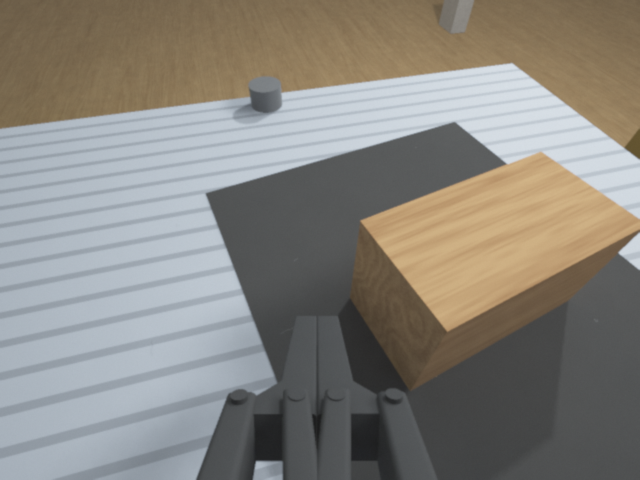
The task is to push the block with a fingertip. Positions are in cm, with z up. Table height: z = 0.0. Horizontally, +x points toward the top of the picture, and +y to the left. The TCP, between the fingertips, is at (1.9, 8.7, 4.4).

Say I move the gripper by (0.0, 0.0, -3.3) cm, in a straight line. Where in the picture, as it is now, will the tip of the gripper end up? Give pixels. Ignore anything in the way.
(316, 362)

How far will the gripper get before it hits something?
All the way
